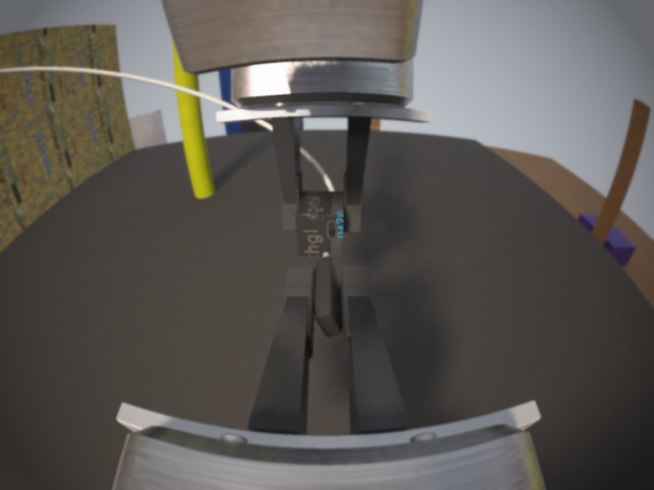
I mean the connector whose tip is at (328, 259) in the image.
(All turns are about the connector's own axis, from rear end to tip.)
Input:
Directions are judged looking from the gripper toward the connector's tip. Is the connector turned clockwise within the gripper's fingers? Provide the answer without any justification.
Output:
no

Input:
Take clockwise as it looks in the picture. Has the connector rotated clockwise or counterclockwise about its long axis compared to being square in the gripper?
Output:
counterclockwise

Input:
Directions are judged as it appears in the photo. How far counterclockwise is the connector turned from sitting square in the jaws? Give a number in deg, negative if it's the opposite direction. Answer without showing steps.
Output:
20
